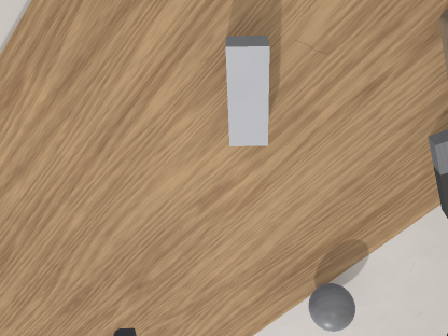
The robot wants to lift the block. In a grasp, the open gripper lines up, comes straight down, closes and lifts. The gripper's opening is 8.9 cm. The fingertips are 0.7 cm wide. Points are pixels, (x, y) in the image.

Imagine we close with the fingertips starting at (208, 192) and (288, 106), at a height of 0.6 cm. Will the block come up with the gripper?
No
